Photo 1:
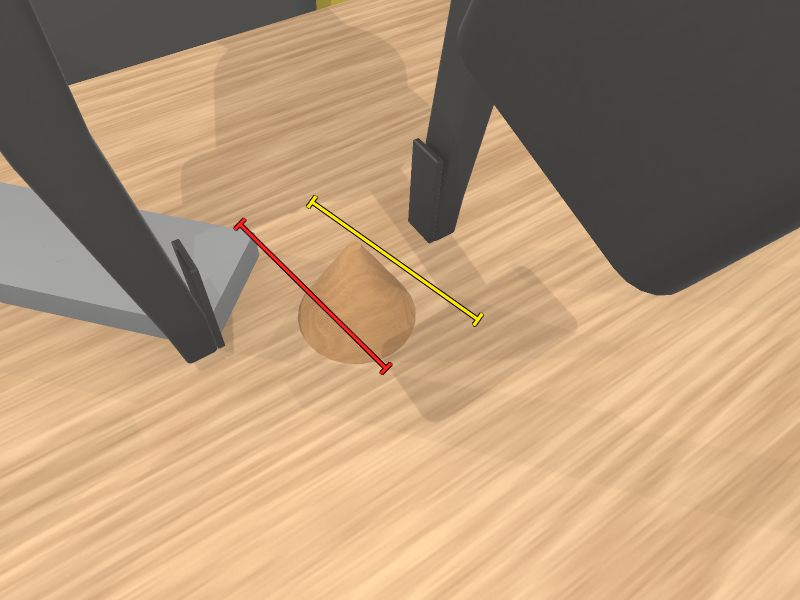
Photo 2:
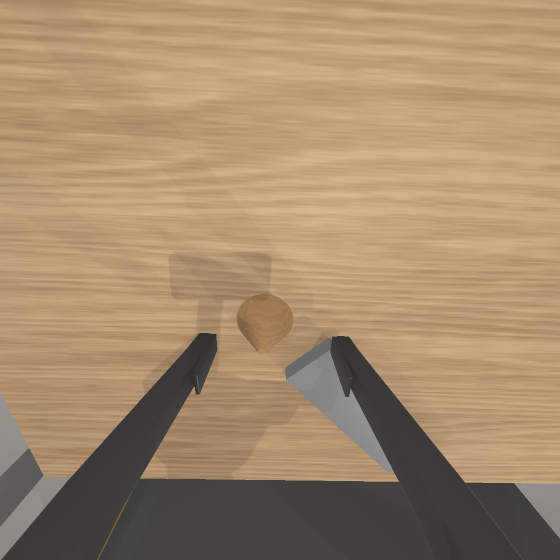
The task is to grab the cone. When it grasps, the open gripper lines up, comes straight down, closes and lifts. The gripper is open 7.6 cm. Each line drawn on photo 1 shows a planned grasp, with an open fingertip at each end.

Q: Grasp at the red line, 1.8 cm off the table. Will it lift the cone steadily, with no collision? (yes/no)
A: no
